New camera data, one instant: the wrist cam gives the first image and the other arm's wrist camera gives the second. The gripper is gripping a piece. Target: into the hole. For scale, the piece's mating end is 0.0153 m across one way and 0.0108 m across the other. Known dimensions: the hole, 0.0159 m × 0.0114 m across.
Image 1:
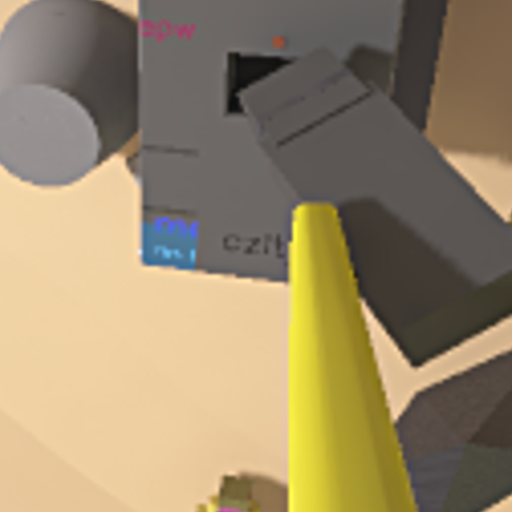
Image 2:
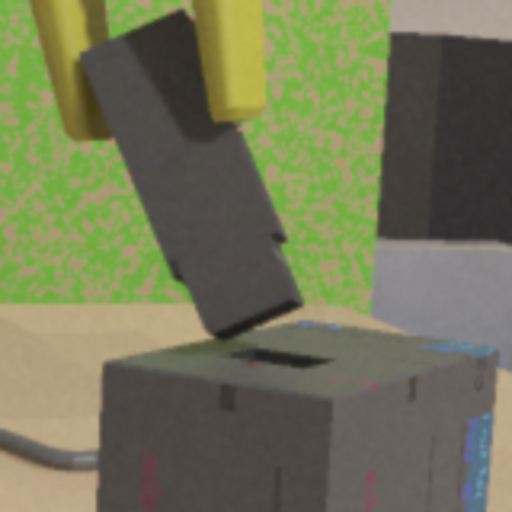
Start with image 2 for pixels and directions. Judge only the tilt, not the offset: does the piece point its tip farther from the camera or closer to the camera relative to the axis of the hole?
closer
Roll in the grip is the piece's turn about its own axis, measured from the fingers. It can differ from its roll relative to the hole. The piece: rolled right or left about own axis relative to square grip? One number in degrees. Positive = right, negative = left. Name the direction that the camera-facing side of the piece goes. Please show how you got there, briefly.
Across its tip, its midline runs from (216, 338) to (298, 302)
Square in the fingers, that would run from (223, 339) to (292, 301)
So it's rolled about 22° right
Final answer: 22
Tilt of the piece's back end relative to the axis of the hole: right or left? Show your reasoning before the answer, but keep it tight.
Tip at (257, 320)
50 mm back along its center line: (143, 49)
If it were straight, that would be at (274, 10)
The difference has a component of 134.4 px left
At about 6.27 px/mm, that's 134.4 / 6.27 = 21.4 mm
Its back end leans asin(21.4 / 50) = 25° that way, so its tip points right
Final answer: left
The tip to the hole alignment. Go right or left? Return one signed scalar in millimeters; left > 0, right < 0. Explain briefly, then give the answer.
Tip at (257, 320), hole at (278, 358)
Gap along the axis ≈ 6.2 mm
Pushed straight in, it lands at (255, 358)
Its miss has a component of 23.5 px left
Scale that way ≈ 6.16 px/mm
Offset = 23.5 / 6.16 = 3.8 mm
Final answer: -3.8
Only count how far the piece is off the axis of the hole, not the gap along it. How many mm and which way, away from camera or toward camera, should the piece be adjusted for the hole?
1.1 mm away from the camera.
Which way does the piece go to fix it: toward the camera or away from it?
Away from the camera, 1.1 mm.
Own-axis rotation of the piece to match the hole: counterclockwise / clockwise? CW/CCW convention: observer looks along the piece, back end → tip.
clockwise
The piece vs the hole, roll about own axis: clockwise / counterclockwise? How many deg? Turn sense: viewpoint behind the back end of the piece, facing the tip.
counterclockwise, 22°
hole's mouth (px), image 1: (274, 88)
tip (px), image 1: (288, 93)
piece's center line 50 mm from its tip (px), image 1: (464, 302)
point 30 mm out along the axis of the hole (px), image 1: (248, 190)
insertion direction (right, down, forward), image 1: [0.22, -0.60, 0.77]
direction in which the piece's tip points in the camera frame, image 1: [-0.34, -0.63, 0.70]
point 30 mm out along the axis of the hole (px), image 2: (289, 176)
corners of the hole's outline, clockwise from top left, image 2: (218, 355), (255, 347), (338, 360), (304, 369)
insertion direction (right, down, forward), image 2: [-0.08, 0.98, 0.16]
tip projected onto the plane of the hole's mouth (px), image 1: (293, 74)
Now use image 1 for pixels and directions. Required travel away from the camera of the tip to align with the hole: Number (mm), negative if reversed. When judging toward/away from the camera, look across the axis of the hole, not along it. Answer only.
3.2
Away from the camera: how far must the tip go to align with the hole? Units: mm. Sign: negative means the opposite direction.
3.2
